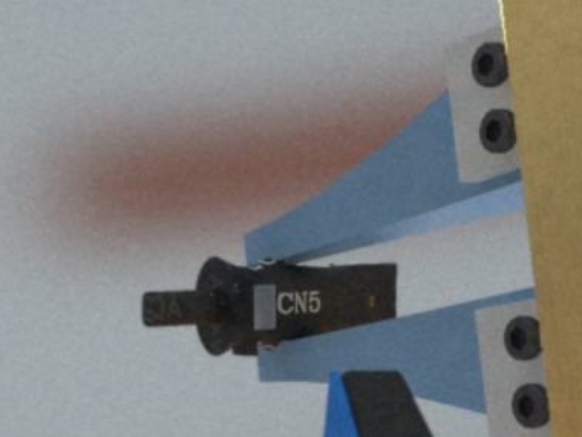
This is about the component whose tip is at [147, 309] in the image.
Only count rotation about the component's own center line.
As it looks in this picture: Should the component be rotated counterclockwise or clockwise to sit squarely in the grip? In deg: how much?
Counterclockwise, 11°

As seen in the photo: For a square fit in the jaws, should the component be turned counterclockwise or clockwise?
Counterclockwise

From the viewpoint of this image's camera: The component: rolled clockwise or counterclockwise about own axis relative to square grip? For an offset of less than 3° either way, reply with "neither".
Clockwise

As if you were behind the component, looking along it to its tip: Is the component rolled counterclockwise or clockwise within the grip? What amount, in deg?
Counterclockwise, 11°
